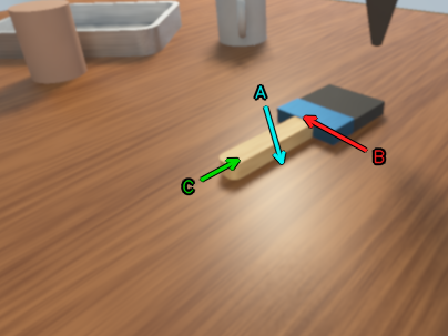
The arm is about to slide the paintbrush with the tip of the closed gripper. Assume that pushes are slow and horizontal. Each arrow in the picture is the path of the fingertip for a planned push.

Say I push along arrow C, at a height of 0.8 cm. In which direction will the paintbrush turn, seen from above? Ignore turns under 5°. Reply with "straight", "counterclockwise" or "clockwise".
straight
